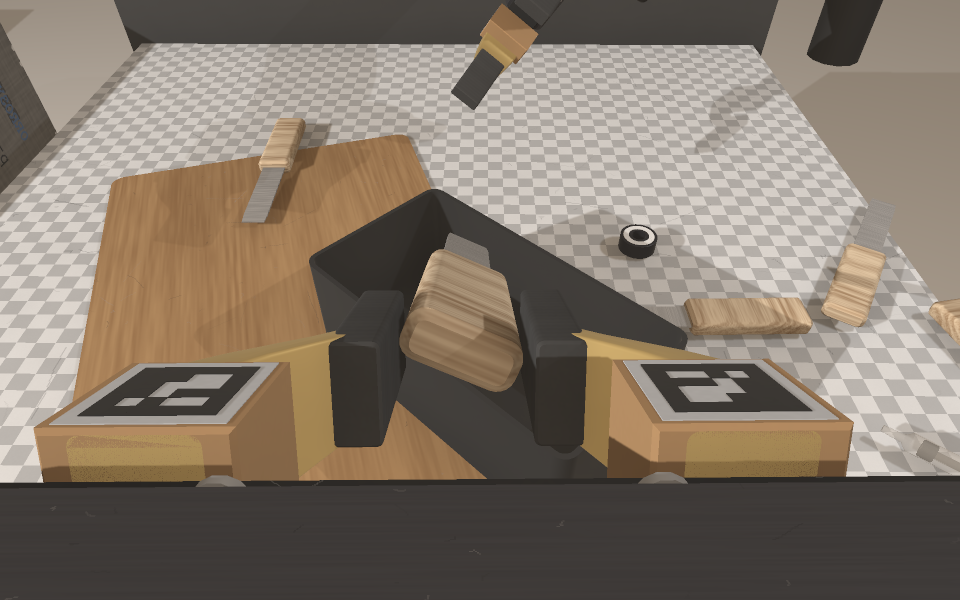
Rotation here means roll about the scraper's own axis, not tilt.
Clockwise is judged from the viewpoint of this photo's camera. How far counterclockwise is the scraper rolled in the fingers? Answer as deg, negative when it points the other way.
-24
